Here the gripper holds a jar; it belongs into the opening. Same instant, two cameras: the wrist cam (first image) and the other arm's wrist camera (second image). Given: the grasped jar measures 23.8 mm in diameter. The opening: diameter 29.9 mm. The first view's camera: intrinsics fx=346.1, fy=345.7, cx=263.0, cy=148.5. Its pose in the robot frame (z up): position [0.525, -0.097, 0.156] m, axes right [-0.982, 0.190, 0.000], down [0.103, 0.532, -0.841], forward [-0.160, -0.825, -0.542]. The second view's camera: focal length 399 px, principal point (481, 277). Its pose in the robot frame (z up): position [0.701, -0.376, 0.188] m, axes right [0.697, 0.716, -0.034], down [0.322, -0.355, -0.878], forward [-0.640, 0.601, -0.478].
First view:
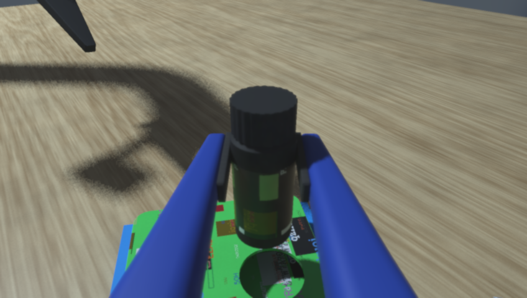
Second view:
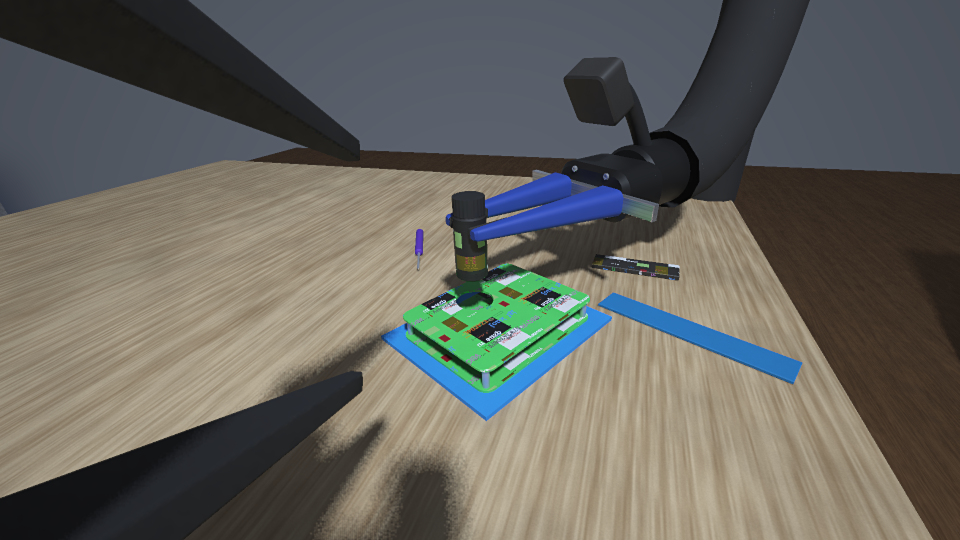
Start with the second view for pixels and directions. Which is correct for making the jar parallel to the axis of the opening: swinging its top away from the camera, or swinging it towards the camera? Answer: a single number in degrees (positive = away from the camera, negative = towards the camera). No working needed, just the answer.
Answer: 0
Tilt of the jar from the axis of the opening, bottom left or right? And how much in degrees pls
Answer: 0°
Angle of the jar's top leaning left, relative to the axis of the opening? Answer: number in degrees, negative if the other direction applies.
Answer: 0
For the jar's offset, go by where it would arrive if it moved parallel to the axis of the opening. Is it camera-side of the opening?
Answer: Yes.
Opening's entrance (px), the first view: (271, 273)
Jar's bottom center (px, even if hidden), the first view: (263, 230)
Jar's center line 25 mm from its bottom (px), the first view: (263, 184)
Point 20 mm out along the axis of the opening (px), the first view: (272, 243)
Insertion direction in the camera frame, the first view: [0.00, 0.84, 0.54]
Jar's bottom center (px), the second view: (472, 275)
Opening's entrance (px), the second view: (474, 299)
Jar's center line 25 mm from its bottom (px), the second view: (470, 245)
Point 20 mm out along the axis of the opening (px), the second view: (473, 277)
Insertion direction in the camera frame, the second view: [0.03, 0.88, 0.48]
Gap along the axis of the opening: 24 mm
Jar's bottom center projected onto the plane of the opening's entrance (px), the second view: (473, 303)
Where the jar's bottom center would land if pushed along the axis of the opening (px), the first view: (263, 267)
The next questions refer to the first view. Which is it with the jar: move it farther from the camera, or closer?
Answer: Move it closer to the camera, 3 mm.
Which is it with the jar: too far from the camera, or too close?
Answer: Too far from the camera, 3 mm.
